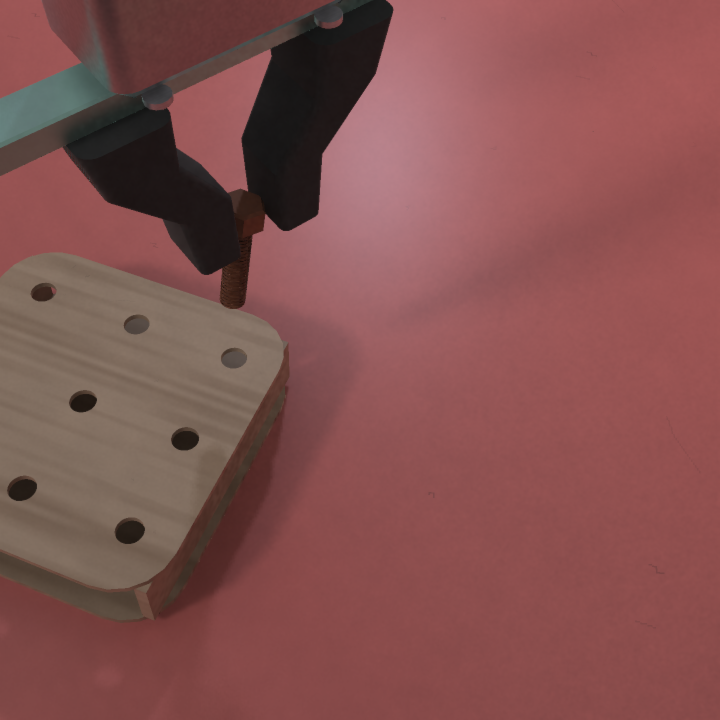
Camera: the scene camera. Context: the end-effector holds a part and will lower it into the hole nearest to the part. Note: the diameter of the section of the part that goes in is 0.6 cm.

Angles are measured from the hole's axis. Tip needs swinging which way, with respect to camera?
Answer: Away from the camera.
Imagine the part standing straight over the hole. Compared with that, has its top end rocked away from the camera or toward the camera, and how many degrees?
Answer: Away from the camera, 5.9 degrees.
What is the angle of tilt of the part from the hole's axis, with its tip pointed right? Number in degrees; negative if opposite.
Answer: -8.4
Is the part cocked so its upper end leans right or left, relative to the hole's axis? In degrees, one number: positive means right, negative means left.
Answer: 8.4
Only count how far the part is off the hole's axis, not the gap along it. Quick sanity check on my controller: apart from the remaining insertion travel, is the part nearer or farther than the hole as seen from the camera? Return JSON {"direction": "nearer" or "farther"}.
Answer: {"direction": "farther"}
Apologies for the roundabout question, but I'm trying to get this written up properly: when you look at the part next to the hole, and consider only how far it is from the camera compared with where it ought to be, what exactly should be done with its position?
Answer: Move it closer to the camera
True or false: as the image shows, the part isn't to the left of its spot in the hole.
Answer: True
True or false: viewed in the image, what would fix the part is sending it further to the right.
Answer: False
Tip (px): x=232, y=301
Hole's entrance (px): x=233, y=358
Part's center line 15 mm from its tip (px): x=237, y=250
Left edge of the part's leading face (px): x=219, y=300
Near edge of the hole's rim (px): x=235, y=368
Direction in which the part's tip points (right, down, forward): [-0.16, 0.69, 0.71]
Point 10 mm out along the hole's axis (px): x=231, y=332
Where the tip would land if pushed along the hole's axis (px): x=237, y=354
